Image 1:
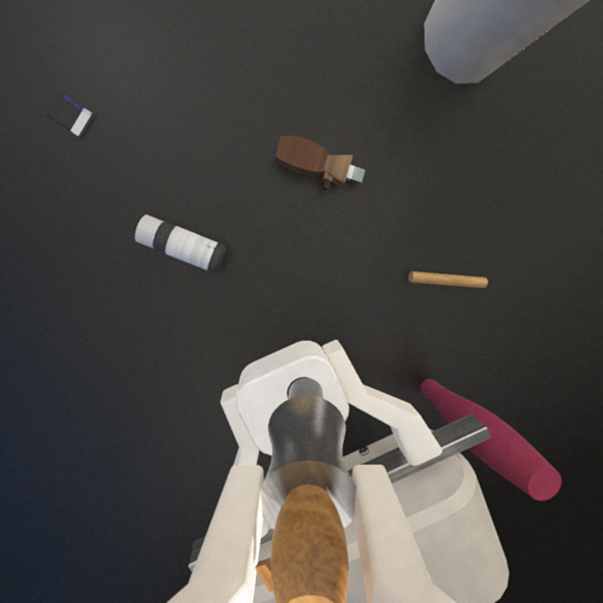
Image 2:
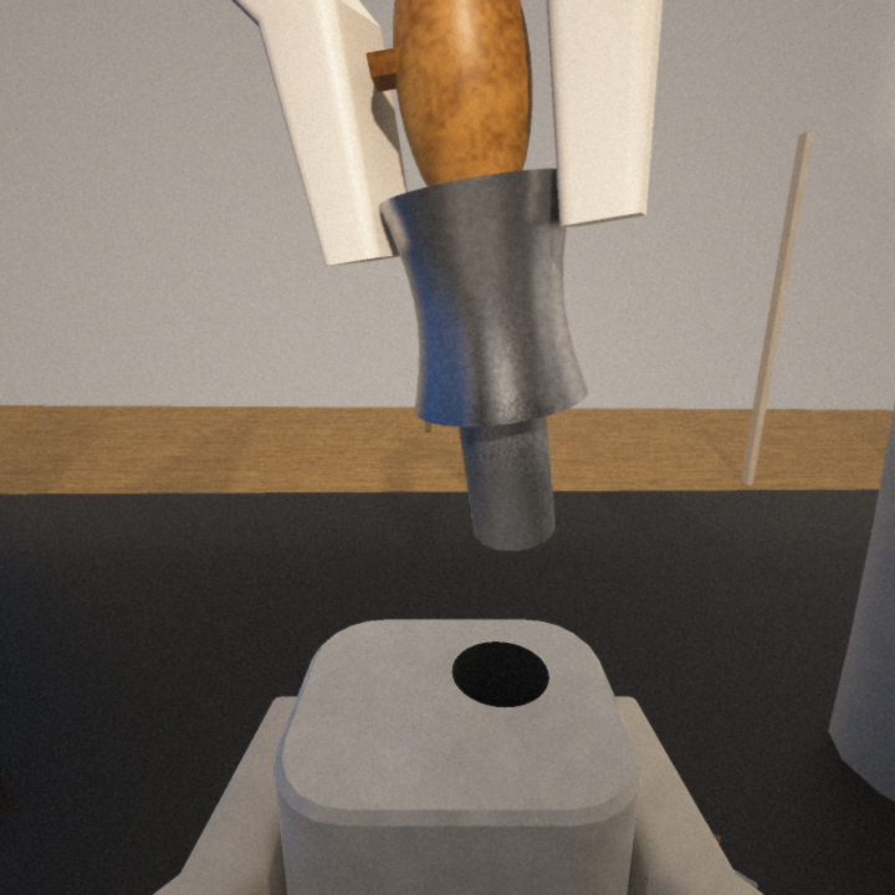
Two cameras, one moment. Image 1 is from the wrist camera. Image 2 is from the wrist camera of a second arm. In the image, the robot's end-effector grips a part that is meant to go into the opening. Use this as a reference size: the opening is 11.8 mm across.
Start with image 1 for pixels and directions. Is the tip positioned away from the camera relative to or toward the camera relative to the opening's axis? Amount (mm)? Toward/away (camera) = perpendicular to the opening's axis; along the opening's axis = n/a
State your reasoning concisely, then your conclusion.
Image 1: tip at (305, 391), opening at (303, 392)
Image 2: tip at (514, 529), opening at (500, 671)
Let g be the gap along the axis, d the offset away from image 1's camera, and s the offset to the right in image 1
s ≈ 0.8 mm
In image 1 it looks -0.1 mm out along the axis: 0.42 g + 0.91 d - 0.01 s = -0.1
In image 2 it looks 16.7 mm out along the axis: 0.79 g - 0.62 d - 0.04 s = 16.7
Solving: g = 15.5 mm, d = -7.3 mm
=> Toward, 7.3 mm
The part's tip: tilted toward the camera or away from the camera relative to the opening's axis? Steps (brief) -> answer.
If it were straight, the part would be seen about 25° from end-on
It's seen about 32° from end-on
Its rear end leans 32 - 25 = 7° away from the camera, so its tip points toward the camera
=> Toward
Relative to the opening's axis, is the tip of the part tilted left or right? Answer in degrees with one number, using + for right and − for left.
7
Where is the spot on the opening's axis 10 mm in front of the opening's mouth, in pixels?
(306, 405)
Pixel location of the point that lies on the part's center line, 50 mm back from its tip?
(309, 558)
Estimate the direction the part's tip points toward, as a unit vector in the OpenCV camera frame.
[0.00, -0.30, 0.95]
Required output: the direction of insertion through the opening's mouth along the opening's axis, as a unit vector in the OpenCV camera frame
[-0.10, -0.16, 0.98]
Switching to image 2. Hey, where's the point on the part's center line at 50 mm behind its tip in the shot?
(461, 65)
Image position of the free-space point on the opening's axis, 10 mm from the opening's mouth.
(502, 598)
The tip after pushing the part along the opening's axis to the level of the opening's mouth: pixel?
(510, 636)
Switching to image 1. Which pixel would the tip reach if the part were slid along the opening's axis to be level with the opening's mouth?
(301, 373)
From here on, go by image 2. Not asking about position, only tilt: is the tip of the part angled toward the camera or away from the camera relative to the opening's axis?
Away
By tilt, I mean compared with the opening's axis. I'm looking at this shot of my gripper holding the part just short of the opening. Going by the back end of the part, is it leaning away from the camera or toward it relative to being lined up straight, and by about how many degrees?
Toward the camera, 6°
